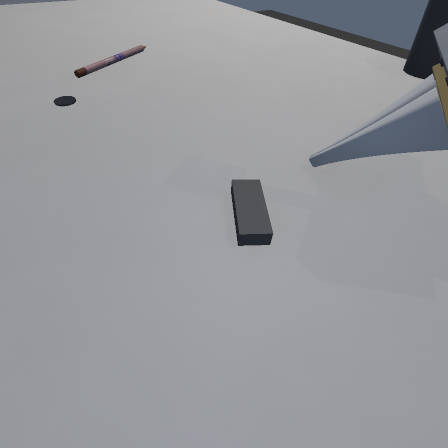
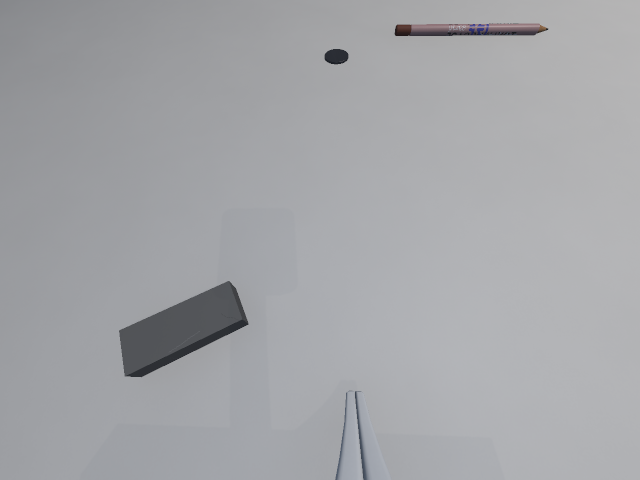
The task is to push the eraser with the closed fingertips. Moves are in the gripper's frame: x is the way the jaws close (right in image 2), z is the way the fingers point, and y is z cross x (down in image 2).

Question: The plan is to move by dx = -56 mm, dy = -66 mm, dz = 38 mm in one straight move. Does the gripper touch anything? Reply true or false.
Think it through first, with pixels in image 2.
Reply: Path of the gripper's tip: (354, 397) to (233, 215)
Height above the table: 5 mm to 28 mm
Nothing is in the way.
Answer: false
